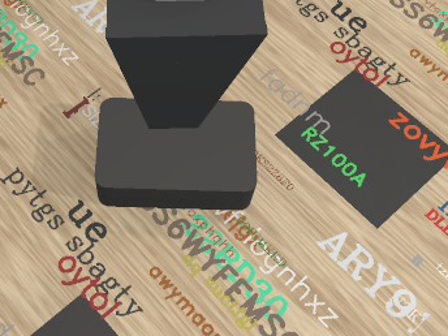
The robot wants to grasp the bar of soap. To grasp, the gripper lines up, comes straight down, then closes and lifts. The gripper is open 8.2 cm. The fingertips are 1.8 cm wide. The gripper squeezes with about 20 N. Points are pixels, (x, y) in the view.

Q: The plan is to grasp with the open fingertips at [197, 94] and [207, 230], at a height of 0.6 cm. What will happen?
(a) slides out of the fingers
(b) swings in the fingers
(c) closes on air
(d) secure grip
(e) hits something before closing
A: d
